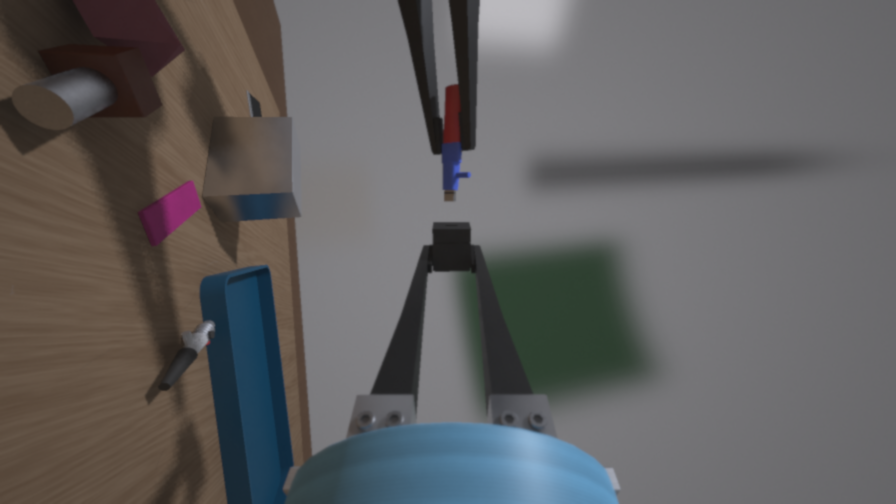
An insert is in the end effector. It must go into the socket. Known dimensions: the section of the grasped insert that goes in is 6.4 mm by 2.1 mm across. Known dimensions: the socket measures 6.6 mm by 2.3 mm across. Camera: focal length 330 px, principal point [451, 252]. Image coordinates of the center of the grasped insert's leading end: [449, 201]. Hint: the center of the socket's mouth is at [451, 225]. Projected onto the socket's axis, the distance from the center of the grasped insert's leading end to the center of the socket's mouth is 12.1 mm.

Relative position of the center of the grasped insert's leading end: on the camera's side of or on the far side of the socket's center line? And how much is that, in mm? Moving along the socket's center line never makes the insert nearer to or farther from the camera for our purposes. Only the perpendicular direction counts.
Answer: Hard to tell from this view: somewhere between 0.0 mm and 11.0 mm to the far side. A closer look or another angle would help.
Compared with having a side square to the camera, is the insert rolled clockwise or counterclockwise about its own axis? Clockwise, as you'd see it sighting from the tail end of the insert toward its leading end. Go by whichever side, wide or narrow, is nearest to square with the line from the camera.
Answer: Clockwise
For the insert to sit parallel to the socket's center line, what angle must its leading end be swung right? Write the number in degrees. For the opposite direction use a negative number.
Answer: 3
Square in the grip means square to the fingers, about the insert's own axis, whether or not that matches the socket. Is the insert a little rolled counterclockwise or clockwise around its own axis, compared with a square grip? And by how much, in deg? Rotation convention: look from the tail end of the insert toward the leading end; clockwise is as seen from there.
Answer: Hard to tell from this view: somewhere between 26 deg clockwise and 13 deg counterclockwise. A closer look or another angle would help.
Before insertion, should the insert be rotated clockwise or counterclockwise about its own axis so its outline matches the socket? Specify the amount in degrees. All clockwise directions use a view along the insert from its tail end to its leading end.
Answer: Can't tell exactly from this view: probably between 23 deg counterclockwise and 63 deg counterclockwise. I'd look again from closer, or from another side.
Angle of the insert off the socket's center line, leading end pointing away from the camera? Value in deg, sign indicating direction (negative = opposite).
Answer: -12
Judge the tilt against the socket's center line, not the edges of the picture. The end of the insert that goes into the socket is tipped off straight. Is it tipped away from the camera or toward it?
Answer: toward
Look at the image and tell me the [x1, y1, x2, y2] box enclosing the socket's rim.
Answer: [445, 224, 457, 225]
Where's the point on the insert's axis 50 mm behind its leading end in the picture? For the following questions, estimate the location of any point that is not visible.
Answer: [453, 104]
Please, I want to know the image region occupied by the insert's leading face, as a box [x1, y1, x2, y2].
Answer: [443, 201, 455, 201]
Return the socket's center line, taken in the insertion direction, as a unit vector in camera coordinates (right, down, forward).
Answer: [0.00, 0.95, 0.31]
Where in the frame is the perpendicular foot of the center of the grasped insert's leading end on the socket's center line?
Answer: [451, 202]
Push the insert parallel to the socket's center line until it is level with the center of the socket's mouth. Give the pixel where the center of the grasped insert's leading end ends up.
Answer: [449, 223]
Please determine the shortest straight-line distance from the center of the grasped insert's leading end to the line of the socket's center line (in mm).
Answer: 4.3 mm
